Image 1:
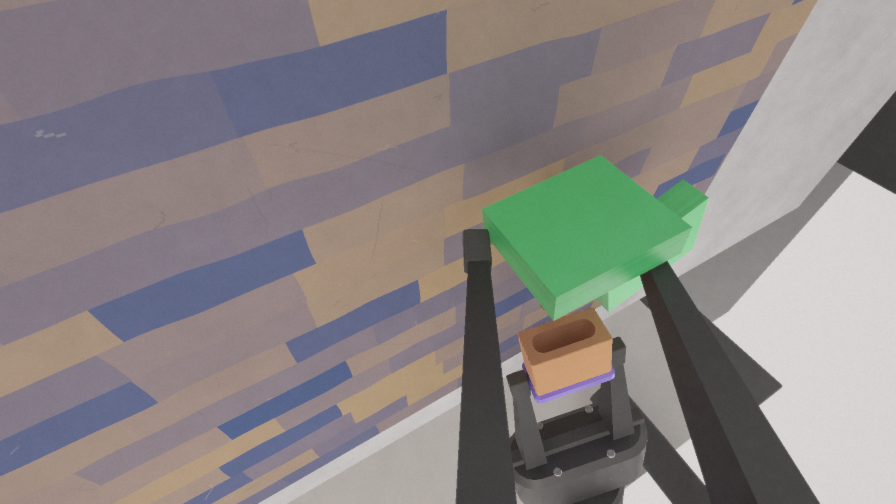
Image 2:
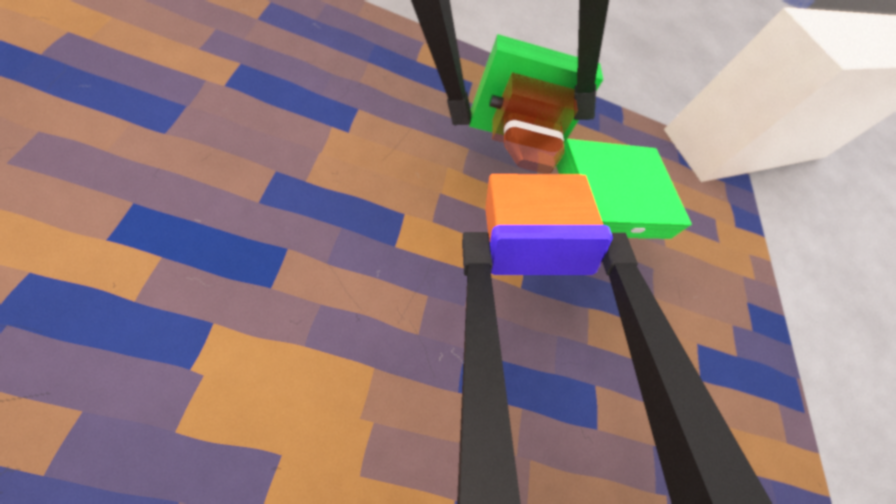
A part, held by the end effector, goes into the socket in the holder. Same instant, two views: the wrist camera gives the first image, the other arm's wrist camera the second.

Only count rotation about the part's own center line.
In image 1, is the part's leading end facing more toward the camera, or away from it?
Away
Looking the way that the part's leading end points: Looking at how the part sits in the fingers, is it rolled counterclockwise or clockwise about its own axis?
Counterclockwise
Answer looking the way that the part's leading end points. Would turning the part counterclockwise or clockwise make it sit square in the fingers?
Clockwise
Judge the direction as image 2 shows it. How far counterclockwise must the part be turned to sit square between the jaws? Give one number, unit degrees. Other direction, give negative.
26
